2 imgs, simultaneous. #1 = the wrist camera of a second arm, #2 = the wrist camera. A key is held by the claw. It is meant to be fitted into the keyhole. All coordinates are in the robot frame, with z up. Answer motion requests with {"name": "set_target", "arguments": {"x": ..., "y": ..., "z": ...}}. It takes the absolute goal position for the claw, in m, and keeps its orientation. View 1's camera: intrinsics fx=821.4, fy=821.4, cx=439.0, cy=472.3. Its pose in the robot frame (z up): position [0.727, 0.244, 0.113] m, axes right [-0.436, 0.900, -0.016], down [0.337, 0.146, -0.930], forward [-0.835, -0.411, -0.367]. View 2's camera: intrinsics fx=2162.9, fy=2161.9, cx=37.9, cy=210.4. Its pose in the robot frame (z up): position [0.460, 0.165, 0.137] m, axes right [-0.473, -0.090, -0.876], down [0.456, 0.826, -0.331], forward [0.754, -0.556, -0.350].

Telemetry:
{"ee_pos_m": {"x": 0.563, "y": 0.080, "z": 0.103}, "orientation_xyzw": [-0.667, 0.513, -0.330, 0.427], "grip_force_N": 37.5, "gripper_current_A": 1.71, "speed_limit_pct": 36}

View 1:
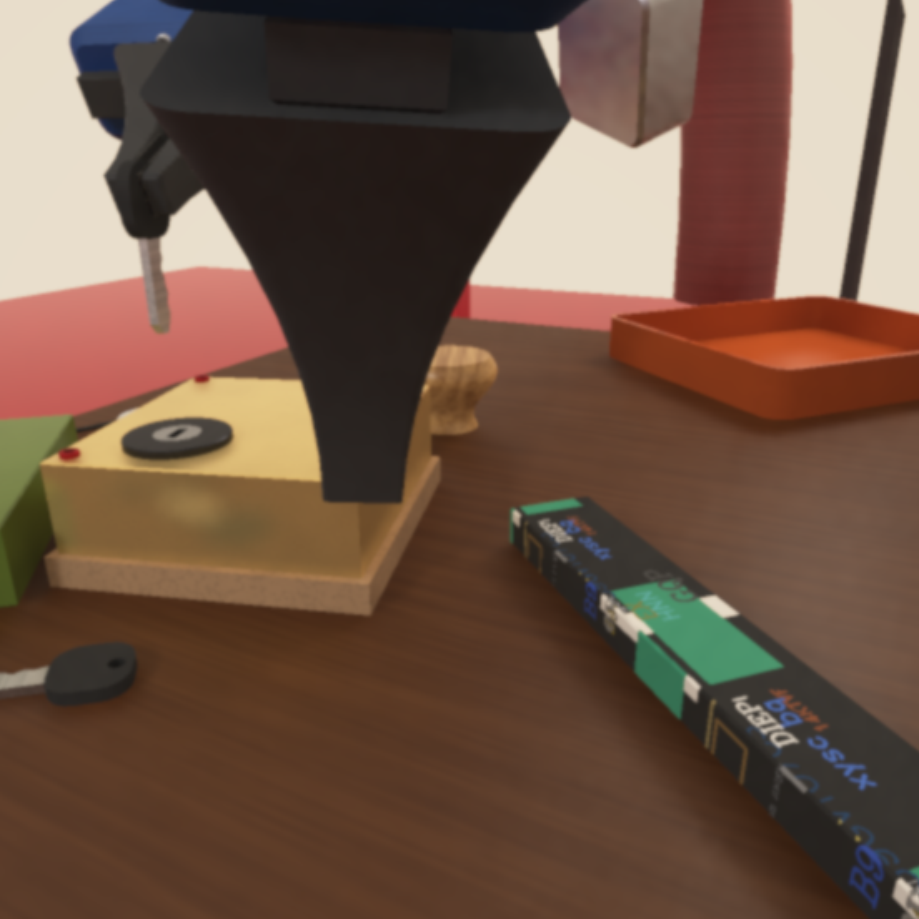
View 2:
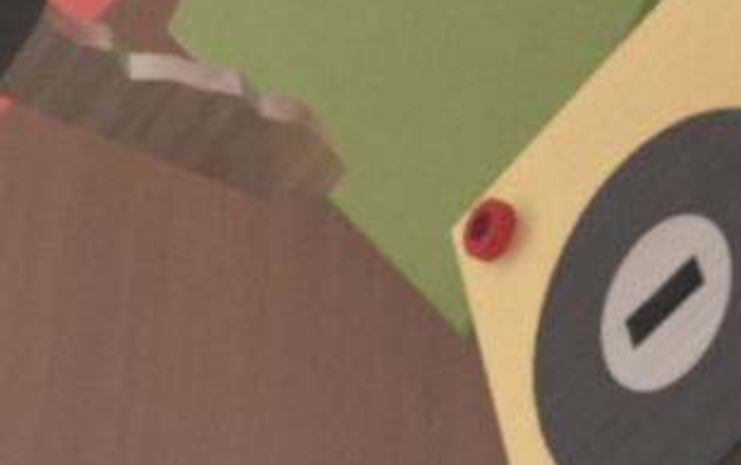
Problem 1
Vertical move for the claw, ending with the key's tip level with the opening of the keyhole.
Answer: {"name": "set_target", "arguments": {"x": 0.563, "y": 0.080, "z": 0.074}}
